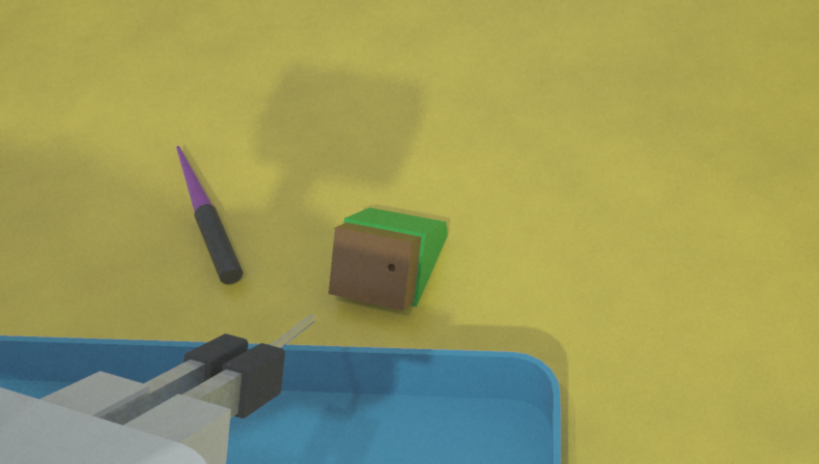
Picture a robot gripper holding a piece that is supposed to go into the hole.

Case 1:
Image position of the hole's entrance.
(391, 268)
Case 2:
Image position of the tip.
(312, 318)
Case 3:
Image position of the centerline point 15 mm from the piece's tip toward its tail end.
(294, 332)
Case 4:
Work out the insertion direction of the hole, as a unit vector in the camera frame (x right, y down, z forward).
[0.33, -0.18, 0.93]
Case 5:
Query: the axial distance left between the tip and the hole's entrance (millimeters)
76
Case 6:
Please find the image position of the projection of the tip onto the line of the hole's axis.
(313, 316)
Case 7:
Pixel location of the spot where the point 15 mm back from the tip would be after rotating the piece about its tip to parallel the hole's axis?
(292, 330)
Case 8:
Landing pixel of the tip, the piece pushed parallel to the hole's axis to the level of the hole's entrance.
(390, 269)
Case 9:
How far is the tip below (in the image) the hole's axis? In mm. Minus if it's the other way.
0
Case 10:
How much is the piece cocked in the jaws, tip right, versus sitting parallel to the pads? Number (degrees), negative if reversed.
-3
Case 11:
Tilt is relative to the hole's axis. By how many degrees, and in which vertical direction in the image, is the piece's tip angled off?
2° up
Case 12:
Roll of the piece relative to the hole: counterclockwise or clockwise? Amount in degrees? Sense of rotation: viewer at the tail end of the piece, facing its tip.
Can't tell exactly from this view: somewhere between 9 degrees clockwise and 24 degrees counterclockwise. A closer look or another angle would help.
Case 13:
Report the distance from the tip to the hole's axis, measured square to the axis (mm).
1
